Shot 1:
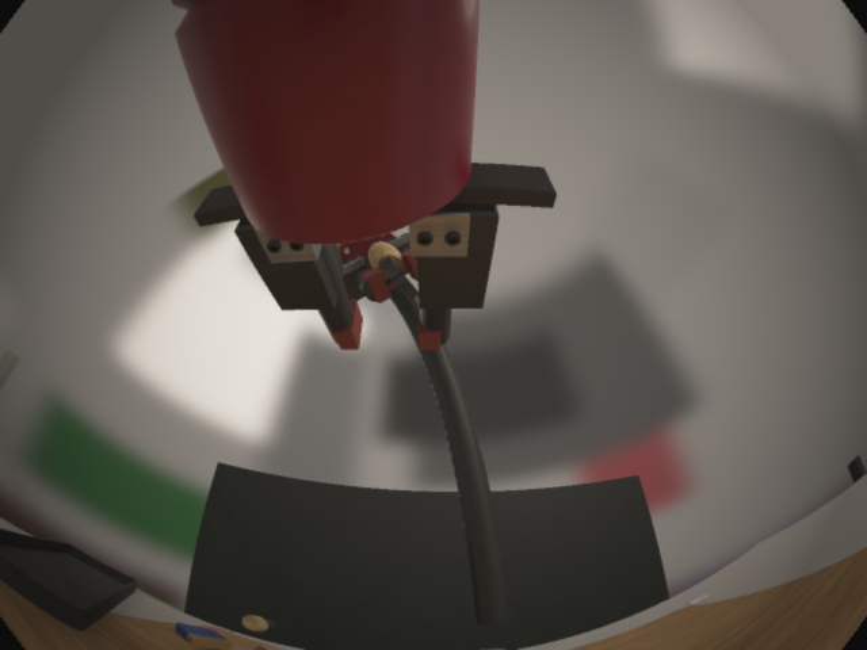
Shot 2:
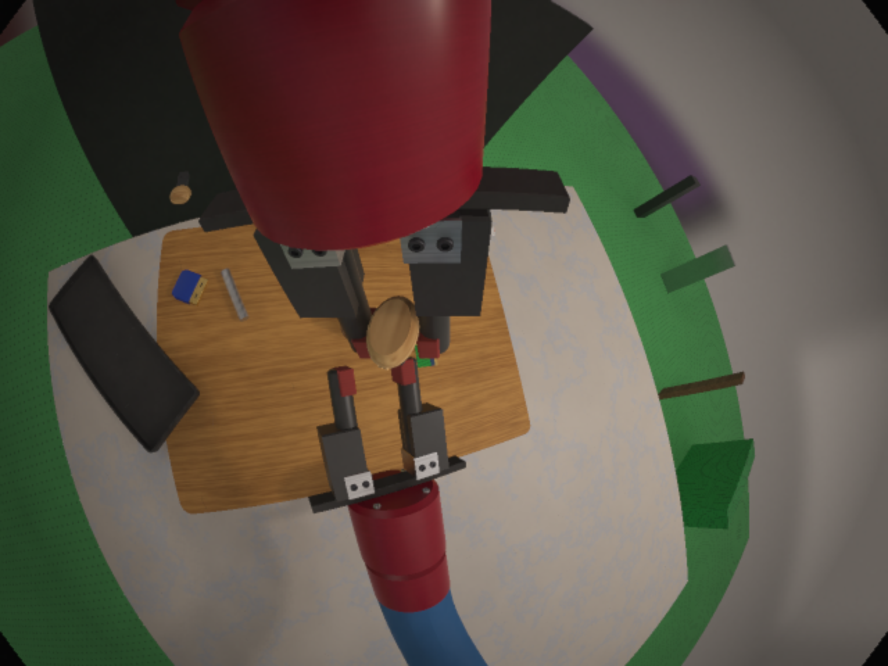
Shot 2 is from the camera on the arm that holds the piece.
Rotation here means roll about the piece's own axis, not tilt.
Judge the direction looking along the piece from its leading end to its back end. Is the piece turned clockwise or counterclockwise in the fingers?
Counterclockwise
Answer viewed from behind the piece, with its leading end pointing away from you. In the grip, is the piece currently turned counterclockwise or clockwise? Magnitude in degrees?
Clockwise, 16°
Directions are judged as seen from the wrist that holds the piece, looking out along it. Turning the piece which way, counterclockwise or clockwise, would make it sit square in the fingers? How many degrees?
Counterclockwise, 16°
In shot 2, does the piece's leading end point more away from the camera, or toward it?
Away
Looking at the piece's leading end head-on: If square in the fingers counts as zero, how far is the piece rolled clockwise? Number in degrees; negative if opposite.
-16
